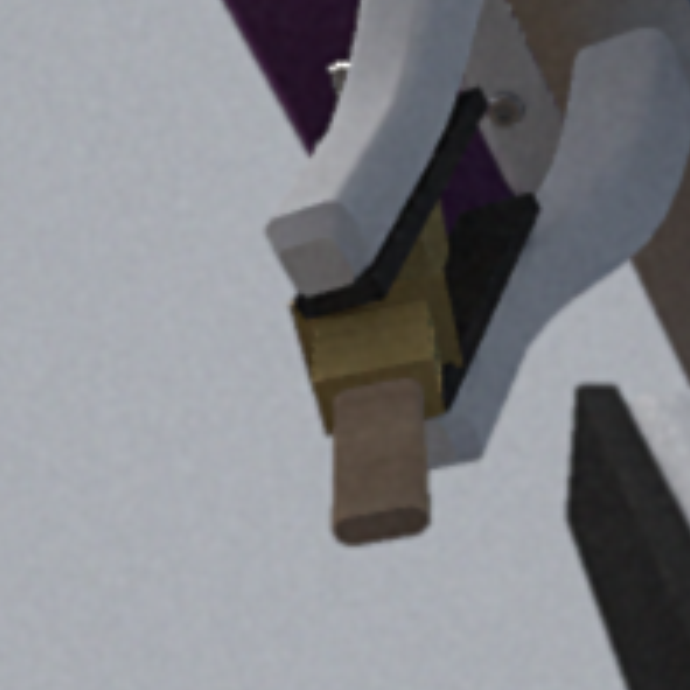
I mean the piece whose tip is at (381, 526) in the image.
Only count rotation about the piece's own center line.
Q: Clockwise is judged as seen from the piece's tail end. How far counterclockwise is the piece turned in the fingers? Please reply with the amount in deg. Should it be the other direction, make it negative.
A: 15
